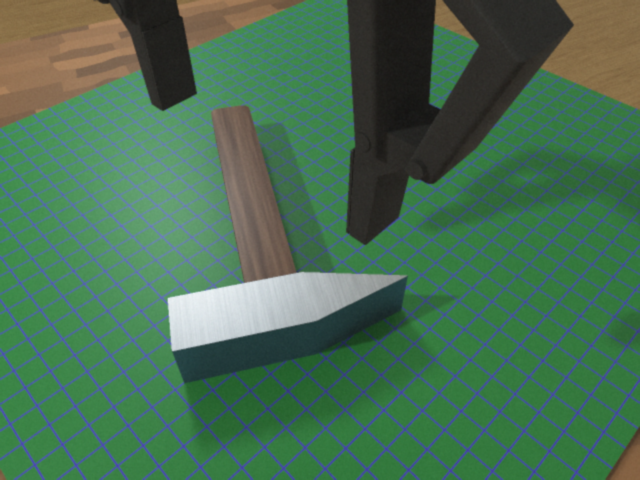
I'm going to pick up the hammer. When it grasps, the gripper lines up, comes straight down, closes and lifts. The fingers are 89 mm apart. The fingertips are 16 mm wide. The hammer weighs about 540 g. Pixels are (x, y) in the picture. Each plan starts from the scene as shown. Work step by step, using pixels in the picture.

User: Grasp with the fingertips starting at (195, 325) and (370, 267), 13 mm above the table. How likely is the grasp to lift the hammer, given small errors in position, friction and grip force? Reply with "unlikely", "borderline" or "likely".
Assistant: Way in: a finger hits the hammer at (186, 295).
Answer: unlikely

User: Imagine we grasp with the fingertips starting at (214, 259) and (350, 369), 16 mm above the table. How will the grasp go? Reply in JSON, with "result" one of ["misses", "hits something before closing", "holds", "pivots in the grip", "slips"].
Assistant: Way in: clear.
The fingers overlap it by 11 mm from their tips.
Width at the pads: 53 mm
Once gripped, the pads press on it about 30° from head-on.
Weight: about 540 g
Center of mass: (269, 308), 3 mm horizontally from the middle of where it's gripped
The pads can hold that.
Answer: {"result": "holds"}
